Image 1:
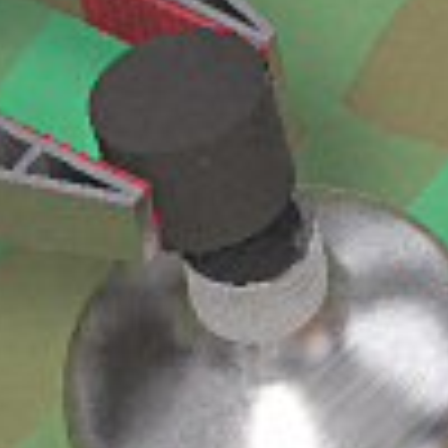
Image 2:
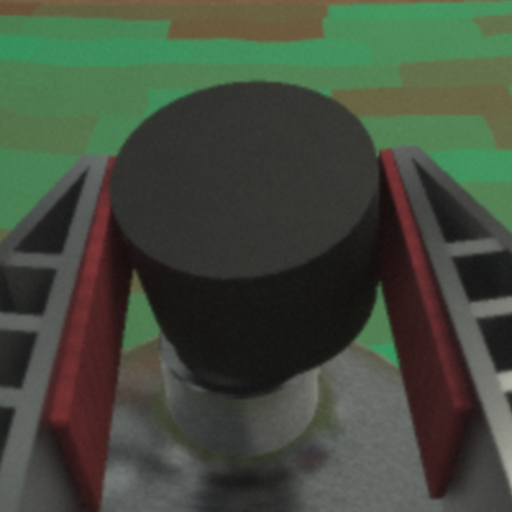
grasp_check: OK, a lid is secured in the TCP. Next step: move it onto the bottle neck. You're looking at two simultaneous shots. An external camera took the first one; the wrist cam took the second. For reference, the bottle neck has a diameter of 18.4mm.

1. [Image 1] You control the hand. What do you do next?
Tilt the lid's top 4 deg to the right and 11 deg nearer to the camera, pivoting on its leading end. Shift the lid 0.38 cm to the right. Then slide it straight on.
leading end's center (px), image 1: [209, 191]
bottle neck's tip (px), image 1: [247, 230]
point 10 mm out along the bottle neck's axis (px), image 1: [237, 186]
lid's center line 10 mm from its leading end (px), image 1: [191, 136]
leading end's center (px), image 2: [263, 283]
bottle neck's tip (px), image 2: [238, 335]
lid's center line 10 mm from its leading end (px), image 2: [252, 226]
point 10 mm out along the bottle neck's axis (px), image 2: [234, 276]
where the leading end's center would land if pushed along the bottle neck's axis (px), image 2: [265, 349]
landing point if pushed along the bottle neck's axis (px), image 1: [220, 240]
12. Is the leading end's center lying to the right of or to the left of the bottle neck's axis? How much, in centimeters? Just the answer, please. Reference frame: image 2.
0.30 cm right
